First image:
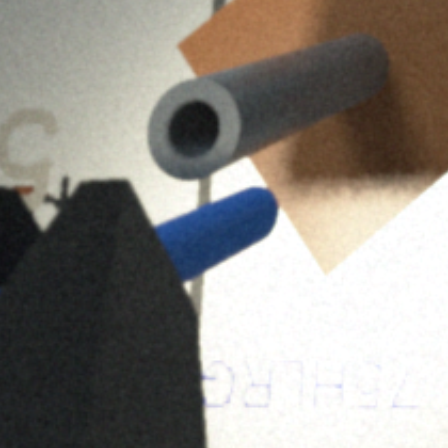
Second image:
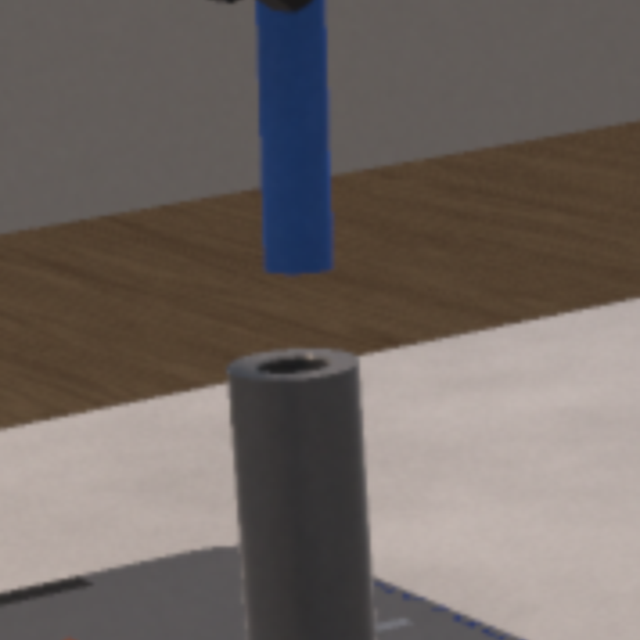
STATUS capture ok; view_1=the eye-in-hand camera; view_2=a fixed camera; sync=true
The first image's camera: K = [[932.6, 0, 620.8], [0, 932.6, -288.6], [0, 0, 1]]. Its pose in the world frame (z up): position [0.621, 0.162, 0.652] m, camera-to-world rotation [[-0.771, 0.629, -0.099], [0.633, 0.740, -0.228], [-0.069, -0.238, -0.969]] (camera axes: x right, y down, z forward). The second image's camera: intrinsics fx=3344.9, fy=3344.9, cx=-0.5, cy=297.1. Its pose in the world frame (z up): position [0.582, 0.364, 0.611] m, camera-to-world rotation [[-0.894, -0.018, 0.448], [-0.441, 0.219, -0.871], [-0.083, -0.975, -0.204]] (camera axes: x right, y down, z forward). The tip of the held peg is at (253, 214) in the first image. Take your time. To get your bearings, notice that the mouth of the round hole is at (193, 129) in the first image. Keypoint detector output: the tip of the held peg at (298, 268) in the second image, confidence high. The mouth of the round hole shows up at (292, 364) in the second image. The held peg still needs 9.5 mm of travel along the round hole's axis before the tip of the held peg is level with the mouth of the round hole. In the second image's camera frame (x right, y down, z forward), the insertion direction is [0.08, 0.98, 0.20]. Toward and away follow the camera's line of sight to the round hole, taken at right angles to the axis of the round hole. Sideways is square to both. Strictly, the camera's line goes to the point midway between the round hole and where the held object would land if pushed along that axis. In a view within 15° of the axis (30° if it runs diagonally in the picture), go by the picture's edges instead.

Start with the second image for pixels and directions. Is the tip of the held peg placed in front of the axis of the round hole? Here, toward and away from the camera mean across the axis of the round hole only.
yes
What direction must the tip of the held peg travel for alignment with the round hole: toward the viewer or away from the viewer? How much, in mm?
away, 12 mm
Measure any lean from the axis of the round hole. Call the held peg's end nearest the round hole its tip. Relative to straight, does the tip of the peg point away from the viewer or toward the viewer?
toward
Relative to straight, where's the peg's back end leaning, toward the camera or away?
It's leaning away from the camera.
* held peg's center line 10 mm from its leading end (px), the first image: (193, 243)
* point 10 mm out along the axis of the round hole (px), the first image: (135, 151)
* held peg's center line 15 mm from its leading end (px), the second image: (291, 49)
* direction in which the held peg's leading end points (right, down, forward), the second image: [0.04, 0.99, 0.16]
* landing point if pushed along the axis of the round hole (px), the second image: (307, 404)
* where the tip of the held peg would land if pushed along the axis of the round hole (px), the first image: (297, 187)
